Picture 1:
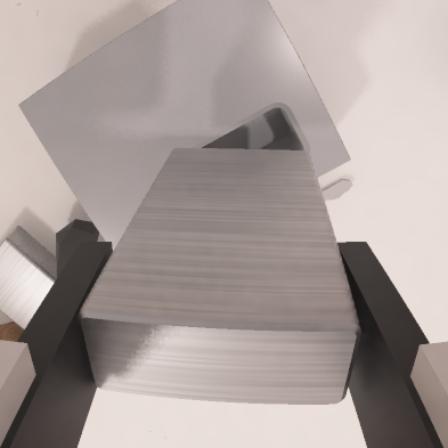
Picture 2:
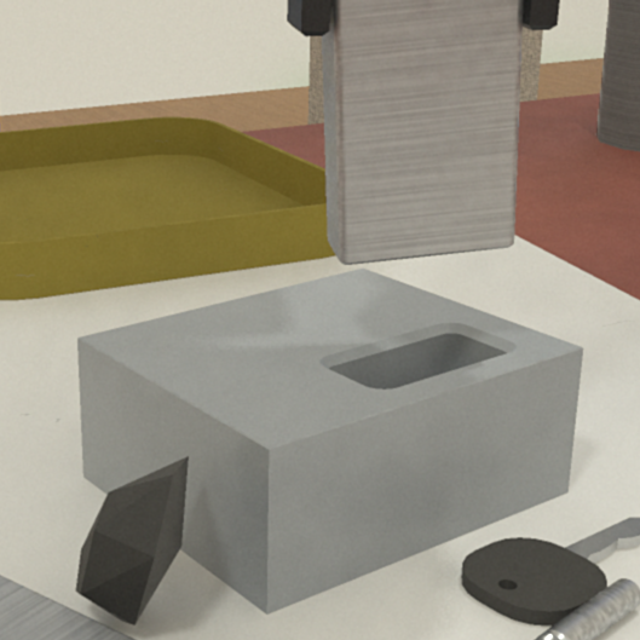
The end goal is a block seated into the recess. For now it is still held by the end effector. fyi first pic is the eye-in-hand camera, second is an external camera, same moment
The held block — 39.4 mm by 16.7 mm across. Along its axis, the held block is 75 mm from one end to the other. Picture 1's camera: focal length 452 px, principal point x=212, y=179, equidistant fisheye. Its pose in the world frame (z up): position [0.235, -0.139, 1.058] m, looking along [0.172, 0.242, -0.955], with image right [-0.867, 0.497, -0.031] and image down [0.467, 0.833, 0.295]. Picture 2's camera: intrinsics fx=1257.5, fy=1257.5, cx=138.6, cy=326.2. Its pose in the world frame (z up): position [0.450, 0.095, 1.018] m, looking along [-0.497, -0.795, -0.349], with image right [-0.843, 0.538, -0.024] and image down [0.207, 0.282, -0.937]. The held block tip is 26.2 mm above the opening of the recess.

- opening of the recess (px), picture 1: x=240, y=159
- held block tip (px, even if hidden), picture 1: x=240, y=175
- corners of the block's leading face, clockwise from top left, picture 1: x=174, y=149, x=307, y=152, x=304, y=201, x=176, y=197
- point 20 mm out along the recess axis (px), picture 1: x=242, y=175
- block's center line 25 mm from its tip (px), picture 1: x=235, y=214
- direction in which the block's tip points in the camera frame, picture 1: [0.10, -0.37, 0.92]
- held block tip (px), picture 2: x=419, y=244
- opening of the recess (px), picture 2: x=419, y=353
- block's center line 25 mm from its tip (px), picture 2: x=419, y=138
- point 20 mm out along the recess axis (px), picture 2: x=423, y=272
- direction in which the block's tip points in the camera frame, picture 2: [0.09, 0.90, 0.42]
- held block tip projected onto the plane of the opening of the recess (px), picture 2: x=413, y=351
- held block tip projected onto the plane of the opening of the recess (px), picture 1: x=238, y=153
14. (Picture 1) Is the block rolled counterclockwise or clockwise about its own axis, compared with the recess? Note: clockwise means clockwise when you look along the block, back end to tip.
clockwise
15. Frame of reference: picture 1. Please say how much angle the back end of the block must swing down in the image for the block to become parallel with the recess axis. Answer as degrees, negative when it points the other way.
-4
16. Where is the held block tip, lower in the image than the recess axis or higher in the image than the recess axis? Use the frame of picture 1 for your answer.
higher
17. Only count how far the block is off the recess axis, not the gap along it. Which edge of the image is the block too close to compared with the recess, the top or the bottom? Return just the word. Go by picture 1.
top
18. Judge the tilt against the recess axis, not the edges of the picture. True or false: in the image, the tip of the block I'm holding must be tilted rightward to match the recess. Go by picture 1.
False
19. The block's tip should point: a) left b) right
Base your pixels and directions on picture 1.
a
